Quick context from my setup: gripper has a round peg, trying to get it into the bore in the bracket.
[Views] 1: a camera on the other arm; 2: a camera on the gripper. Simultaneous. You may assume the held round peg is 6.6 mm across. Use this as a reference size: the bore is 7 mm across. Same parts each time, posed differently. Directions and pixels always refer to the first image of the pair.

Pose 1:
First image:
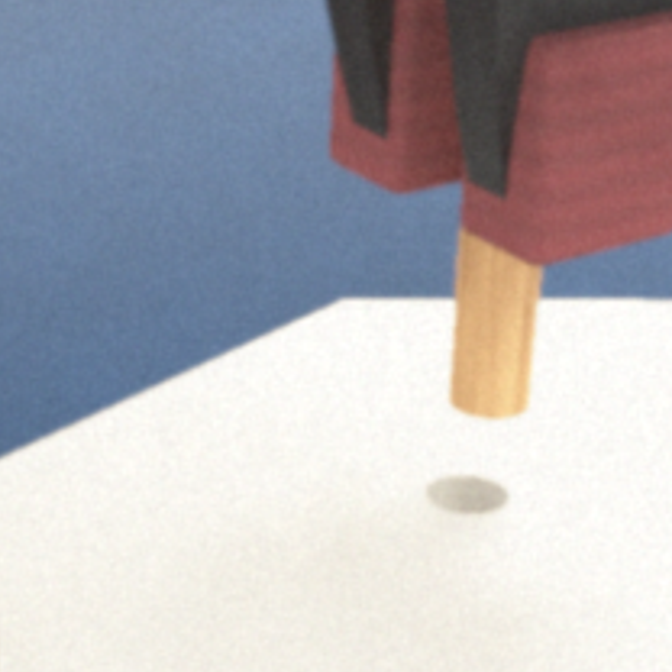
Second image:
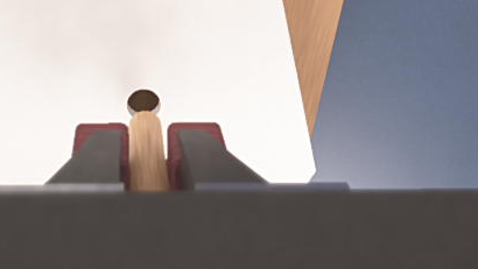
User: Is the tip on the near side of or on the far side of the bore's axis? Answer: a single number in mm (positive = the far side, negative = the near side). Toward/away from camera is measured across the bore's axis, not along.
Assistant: +1.1
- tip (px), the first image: x=489, y=401
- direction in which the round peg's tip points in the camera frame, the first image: [-0.10, 0.85, 0.52]

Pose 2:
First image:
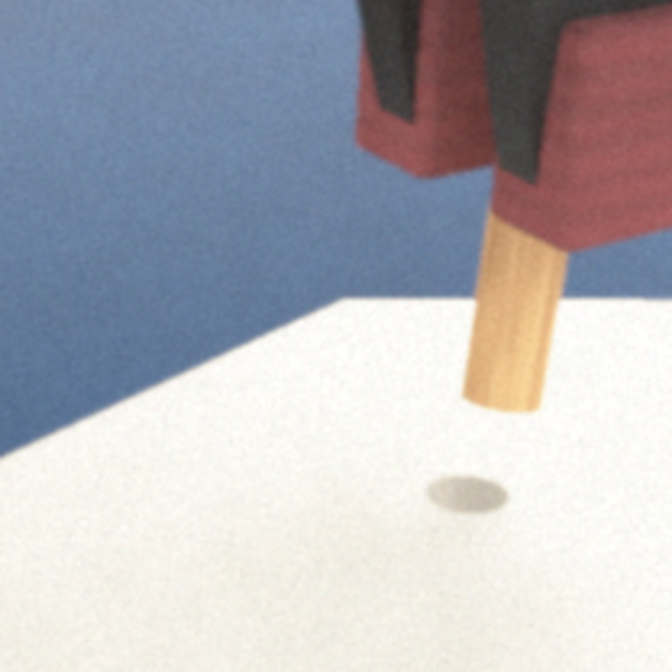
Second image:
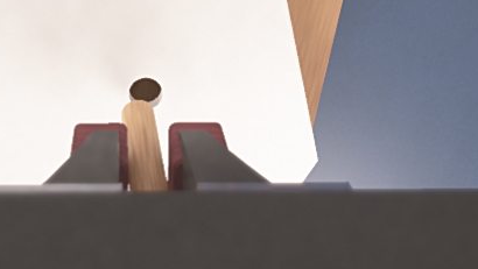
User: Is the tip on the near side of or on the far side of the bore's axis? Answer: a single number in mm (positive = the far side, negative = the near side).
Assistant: -0.5
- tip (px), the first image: x=501, y=400
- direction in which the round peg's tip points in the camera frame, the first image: [-0.17, 0.91, 0.39]

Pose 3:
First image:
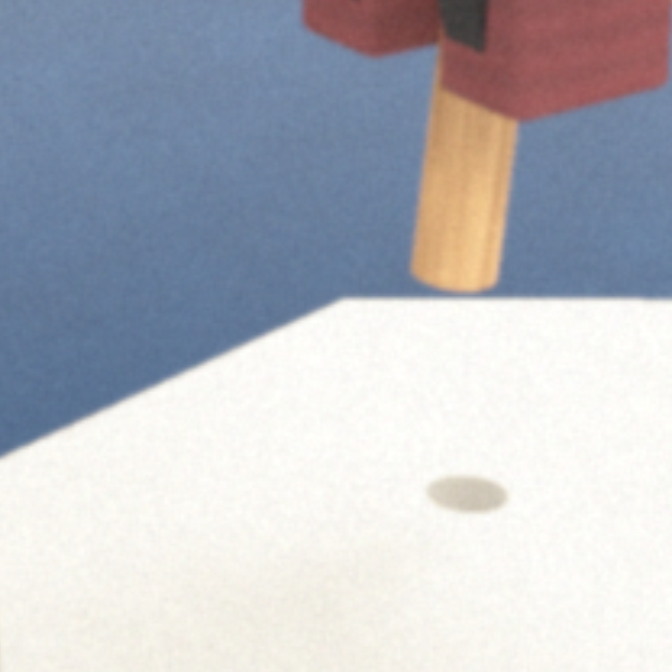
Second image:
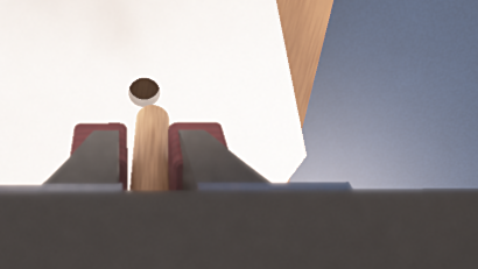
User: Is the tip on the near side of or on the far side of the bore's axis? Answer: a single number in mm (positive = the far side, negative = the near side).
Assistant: +0.1
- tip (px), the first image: x=453, y=273
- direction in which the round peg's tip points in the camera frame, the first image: [-0.15, 0.85, 0.51]

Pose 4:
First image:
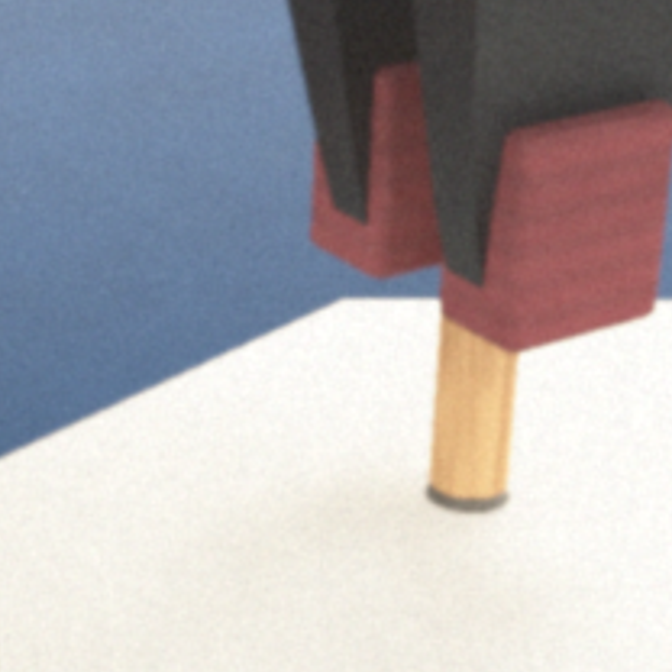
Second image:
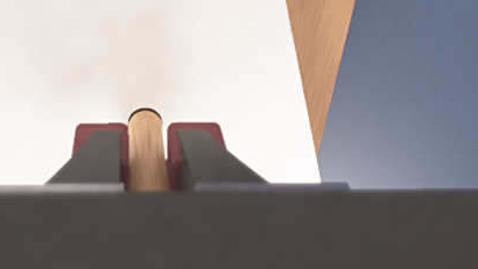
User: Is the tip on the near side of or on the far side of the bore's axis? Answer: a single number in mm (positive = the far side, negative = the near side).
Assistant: 0.0
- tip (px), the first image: x=468, y=479
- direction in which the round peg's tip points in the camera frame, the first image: [-0.10, 0.85, 0.52]

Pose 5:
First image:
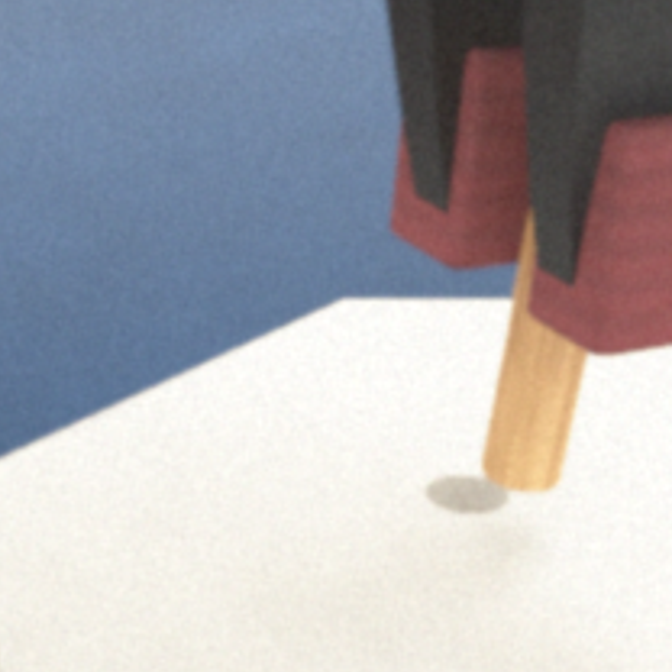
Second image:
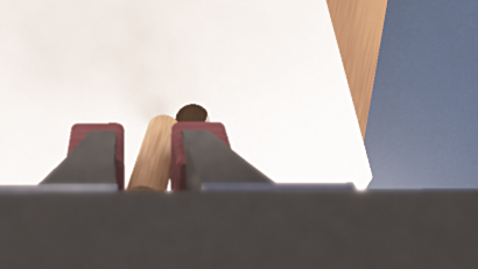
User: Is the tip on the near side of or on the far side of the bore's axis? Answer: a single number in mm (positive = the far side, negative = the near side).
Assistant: -4.3
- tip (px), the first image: x=521, y=470
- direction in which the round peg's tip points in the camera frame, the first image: [-0.20, 0.78, 0.59]
